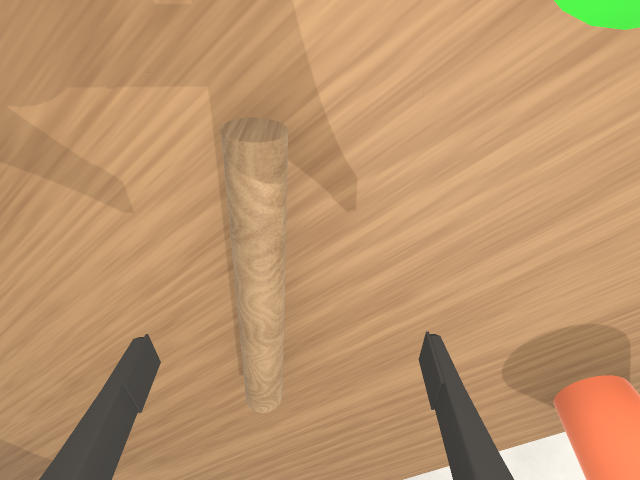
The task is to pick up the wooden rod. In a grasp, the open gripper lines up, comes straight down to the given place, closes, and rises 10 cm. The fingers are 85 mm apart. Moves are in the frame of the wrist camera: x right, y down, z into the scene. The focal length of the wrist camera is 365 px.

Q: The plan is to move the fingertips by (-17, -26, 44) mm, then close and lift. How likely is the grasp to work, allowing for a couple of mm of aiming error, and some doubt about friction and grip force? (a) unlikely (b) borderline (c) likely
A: c

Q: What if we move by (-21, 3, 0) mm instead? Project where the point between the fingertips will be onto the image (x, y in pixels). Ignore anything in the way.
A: (221, 355)
